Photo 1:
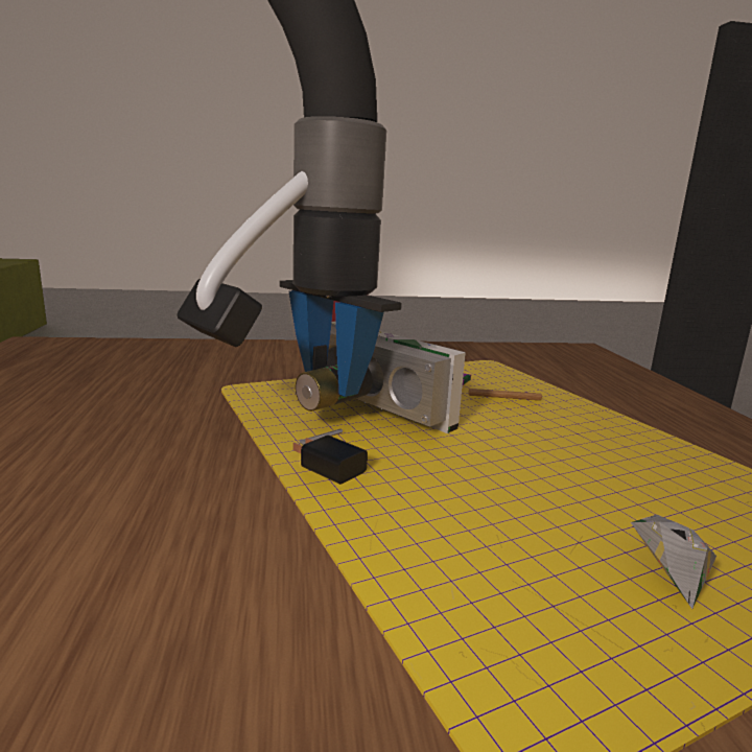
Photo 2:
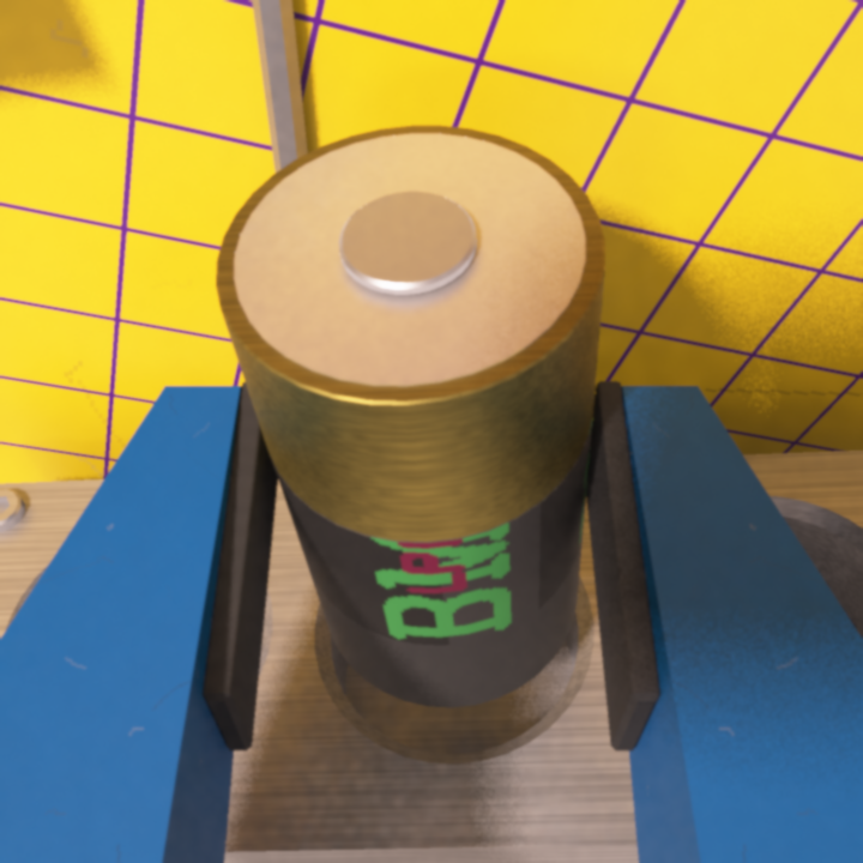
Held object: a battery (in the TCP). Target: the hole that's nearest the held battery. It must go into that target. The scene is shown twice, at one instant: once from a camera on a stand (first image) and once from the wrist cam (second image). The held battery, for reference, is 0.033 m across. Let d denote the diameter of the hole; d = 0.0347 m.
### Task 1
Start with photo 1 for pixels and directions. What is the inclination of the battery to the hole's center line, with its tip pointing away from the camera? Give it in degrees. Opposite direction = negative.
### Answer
0

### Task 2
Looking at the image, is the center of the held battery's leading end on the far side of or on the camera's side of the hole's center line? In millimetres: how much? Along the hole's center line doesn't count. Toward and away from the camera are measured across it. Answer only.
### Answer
0 mm
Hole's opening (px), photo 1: [368, 375]
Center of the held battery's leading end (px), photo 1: [359, 378]
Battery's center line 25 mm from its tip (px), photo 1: [339, 383]
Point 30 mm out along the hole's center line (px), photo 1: [344, 381]
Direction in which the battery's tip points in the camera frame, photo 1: [0.69, -0.19, 0.70]
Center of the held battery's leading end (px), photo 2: [450, 587]
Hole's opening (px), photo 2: [453, 625]
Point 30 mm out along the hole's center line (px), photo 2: [439, 511]
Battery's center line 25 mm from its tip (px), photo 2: [437, 481]
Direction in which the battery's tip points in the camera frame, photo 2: [0.07, 0.59, 0.81]
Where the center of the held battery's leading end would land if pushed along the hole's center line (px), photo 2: [454, 623]
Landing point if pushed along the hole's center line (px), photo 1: [368, 375]
